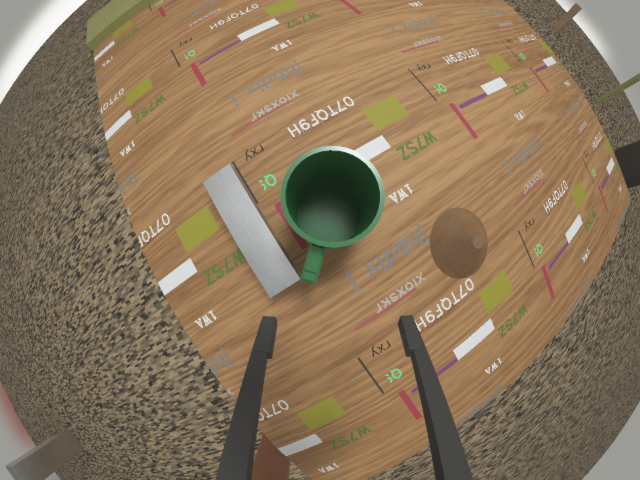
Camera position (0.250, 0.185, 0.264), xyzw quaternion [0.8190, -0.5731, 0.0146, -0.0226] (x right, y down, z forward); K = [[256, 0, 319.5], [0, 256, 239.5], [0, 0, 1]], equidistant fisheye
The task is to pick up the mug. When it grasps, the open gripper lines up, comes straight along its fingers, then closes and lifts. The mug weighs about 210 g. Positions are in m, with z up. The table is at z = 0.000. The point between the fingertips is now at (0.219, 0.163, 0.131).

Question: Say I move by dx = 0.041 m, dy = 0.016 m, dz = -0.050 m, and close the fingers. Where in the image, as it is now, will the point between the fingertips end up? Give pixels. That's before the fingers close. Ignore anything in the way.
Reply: (331, 243)

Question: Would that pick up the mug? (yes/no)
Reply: no
